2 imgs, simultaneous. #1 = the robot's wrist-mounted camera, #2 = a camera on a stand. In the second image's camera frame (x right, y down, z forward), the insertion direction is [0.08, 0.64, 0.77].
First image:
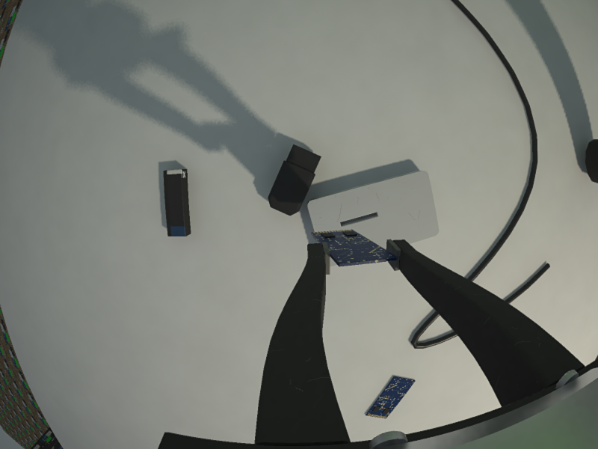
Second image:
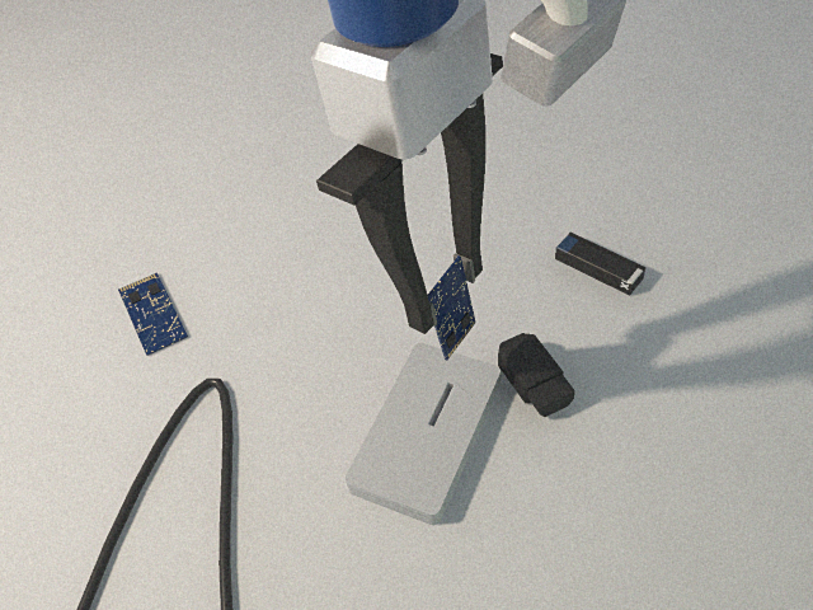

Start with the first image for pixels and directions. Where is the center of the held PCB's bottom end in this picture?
[331, 231]

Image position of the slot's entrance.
[359, 219]

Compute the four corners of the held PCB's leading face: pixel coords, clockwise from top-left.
[310, 232], [352, 229], [352, 231], [310, 234]

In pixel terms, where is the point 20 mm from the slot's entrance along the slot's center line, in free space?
[364, 223]

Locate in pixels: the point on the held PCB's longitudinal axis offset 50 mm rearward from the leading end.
[357, 252]

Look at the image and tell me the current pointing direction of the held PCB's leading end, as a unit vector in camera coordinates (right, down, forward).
[-0.14, -0.18, 0.97]

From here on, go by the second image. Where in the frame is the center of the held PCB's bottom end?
[460, 341]

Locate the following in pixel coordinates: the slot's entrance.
[441, 403]

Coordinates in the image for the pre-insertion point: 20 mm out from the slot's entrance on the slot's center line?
[439, 384]

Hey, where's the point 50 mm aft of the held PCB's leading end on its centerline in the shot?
[448, 294]

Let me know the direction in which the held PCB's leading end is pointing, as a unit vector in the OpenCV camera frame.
[0.19, 0.52, 0.84]

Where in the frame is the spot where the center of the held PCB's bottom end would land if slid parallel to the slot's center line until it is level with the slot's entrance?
[462, 373]

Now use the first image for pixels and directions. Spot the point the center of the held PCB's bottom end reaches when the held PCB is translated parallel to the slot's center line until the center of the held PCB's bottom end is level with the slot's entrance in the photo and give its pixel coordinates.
[328, 223]

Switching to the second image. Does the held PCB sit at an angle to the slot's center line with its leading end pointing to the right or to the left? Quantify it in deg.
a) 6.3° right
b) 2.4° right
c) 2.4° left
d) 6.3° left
a

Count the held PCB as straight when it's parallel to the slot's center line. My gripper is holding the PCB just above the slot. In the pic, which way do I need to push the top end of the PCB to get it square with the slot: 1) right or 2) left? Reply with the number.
1

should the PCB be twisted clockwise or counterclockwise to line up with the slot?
counterclockwise

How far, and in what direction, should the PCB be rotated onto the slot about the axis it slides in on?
13.8 degrees counterclockwise

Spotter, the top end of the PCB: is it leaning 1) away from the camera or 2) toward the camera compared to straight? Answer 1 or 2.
2

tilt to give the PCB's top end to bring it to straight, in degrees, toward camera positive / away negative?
-7.7°

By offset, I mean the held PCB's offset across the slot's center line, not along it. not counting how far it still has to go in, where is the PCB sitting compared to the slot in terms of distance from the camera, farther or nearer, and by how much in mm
farther, 20.6 mm

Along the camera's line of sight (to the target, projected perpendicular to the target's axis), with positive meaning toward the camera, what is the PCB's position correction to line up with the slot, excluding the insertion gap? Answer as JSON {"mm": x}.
{"mm": 20.6}

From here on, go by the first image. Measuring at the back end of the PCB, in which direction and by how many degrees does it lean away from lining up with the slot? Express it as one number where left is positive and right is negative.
-9.9°
